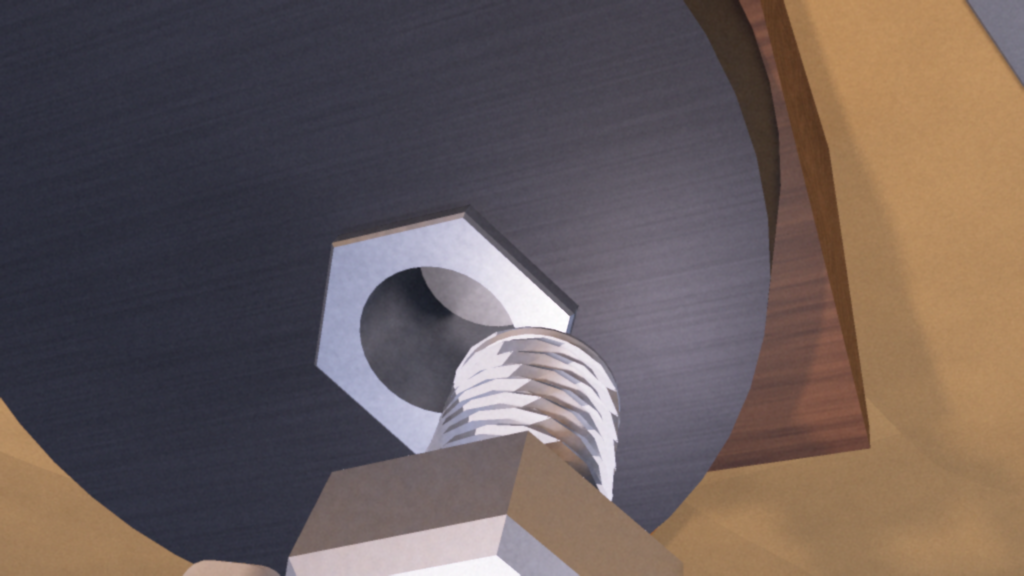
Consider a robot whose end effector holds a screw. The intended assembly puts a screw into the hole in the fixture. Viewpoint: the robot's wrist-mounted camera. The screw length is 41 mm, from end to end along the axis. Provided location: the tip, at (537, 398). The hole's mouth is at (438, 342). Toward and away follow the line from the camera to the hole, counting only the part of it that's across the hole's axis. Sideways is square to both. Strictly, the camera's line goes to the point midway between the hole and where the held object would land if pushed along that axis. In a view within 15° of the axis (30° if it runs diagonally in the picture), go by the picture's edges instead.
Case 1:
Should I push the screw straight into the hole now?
Not yet. Swing the screw's tail end 4° to the left and 3° further from the camera, pivoting on its tip. Move the screw 11.1 mm to the left and 5.7 mm further from the camera. Then slide it straight in.
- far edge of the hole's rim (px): (408, 403)
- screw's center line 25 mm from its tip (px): (495, 562)
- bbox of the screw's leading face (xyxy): [460, 328, 615, 465]
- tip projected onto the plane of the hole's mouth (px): (558, 350)
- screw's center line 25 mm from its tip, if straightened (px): (466, 565)
